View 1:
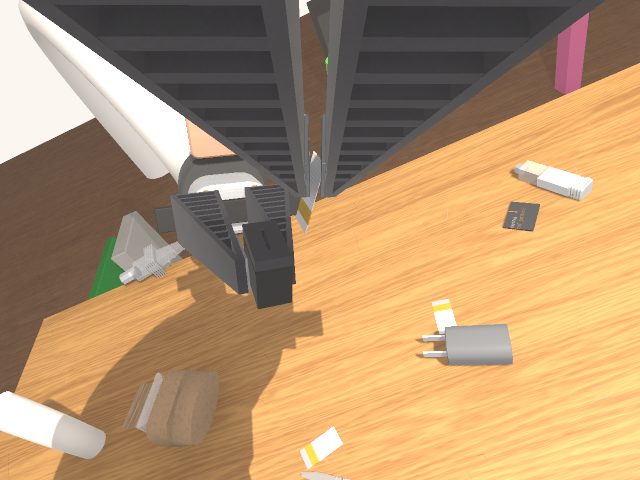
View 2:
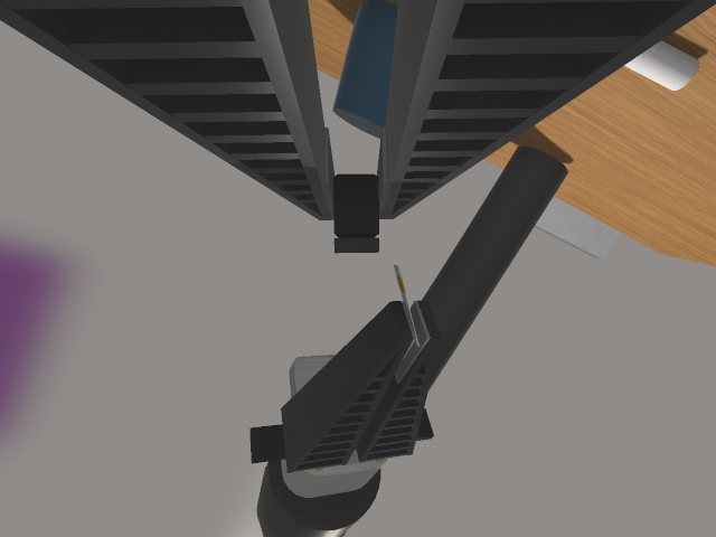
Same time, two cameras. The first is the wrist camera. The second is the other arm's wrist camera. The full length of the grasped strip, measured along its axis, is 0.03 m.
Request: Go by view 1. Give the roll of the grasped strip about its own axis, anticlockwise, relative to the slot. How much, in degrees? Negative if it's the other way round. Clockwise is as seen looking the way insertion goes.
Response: -1
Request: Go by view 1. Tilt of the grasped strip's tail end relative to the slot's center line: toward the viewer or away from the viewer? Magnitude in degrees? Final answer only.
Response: Away, 5 deg
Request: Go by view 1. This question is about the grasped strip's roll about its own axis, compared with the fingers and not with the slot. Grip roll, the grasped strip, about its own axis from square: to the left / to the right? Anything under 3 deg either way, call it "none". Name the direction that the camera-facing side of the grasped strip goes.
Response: Right
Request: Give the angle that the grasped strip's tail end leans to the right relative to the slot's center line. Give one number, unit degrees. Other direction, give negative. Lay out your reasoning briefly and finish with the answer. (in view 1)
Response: Tip at (300, 225)
30 mm back along its center line: (319, 157)
If it were straight, that would be at (301, 157)
The difference has a component of 18.0 px to the right
At about 2.62 px/mm, that's 18.0 / 2.62 = 6.9 mm
Its tail end leans asin(6.9 / 30) = 13° that way, so its tip points to the left
=> +13
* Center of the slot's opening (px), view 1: (265, 239)
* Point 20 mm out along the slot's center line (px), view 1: (264, 196)
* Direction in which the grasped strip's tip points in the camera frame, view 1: [-0.26, 0.86, 0.44]
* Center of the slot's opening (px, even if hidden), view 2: (356, 251)
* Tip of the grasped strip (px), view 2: (395, 265)
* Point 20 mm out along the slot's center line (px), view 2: (357, 305)
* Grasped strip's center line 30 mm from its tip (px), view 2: (416, 342)
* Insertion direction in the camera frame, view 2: [-0.01, -1.00, -0.07]
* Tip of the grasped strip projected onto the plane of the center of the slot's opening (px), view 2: (395, 250)
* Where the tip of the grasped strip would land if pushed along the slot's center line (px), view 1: (300, 236)
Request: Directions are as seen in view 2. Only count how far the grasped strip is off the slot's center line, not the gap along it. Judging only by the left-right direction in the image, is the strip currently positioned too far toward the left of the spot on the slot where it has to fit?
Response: No
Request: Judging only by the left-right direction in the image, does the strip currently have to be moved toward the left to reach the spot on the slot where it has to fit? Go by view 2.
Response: Yes
